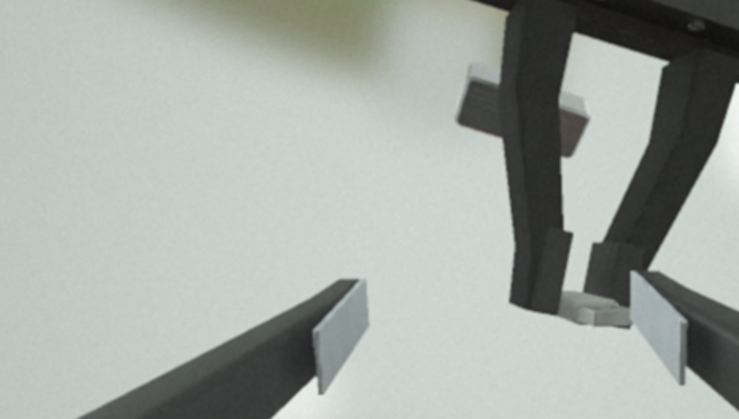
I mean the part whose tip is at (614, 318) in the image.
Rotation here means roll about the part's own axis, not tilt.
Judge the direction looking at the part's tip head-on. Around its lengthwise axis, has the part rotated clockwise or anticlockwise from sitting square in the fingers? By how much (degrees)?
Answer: 12° anticlockwise

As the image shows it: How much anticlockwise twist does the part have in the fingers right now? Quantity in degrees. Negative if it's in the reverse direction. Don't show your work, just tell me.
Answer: 12

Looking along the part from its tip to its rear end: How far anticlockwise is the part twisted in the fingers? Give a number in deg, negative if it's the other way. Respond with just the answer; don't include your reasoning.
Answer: 12
